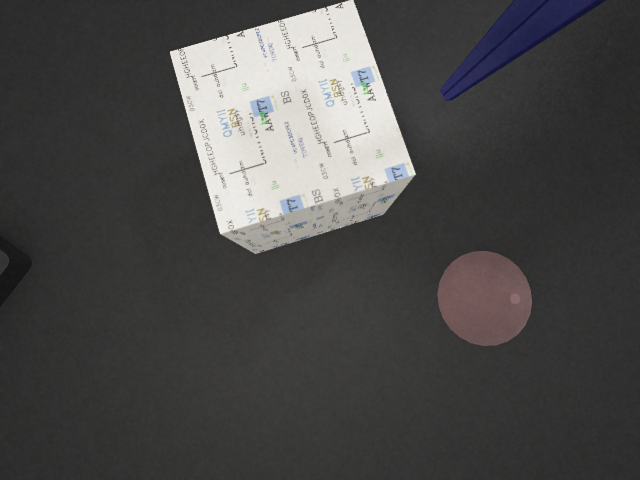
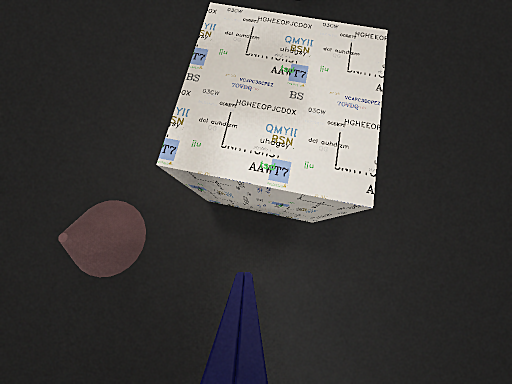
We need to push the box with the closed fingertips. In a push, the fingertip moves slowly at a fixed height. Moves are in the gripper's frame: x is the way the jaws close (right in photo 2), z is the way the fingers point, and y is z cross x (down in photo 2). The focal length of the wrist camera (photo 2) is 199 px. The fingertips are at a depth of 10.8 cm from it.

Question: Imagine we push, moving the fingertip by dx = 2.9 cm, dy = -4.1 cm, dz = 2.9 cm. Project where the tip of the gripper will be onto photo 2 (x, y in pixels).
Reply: [294, 186]

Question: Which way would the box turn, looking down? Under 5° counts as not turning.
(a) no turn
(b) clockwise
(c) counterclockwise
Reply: c

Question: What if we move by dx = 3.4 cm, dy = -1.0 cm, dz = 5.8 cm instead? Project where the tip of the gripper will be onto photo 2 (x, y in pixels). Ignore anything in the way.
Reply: [291, 210]
